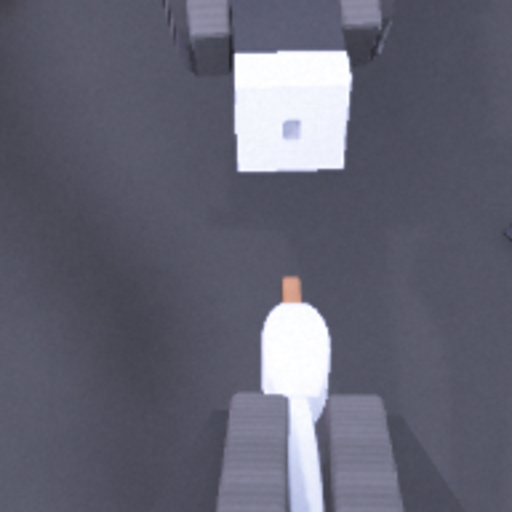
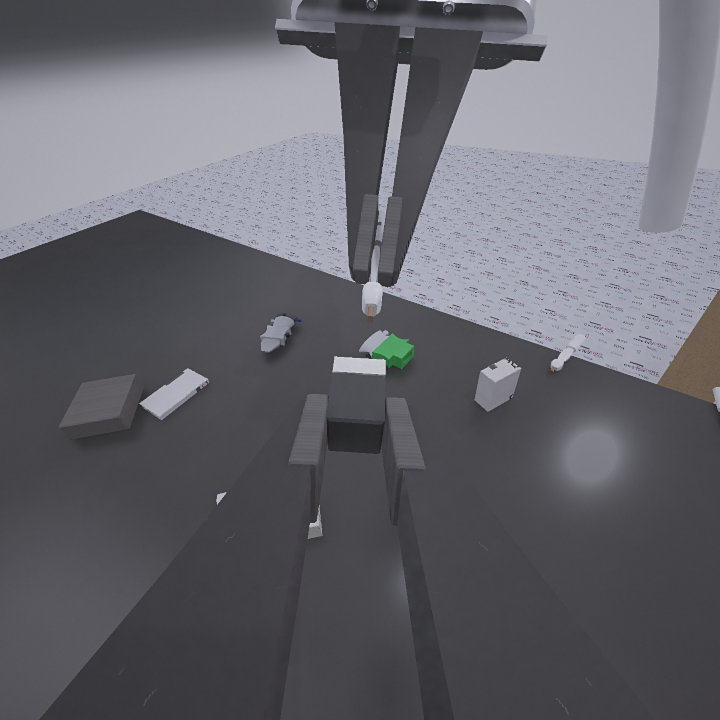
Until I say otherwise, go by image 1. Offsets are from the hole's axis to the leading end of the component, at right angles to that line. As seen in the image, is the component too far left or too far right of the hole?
Too far left
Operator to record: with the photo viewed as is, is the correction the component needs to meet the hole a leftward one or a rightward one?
Rightward
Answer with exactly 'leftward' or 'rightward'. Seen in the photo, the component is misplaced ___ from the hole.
leftward
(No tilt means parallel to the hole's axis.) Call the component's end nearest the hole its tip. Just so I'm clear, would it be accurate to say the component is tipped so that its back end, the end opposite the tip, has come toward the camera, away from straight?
Yes
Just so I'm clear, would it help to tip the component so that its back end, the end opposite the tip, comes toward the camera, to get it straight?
No
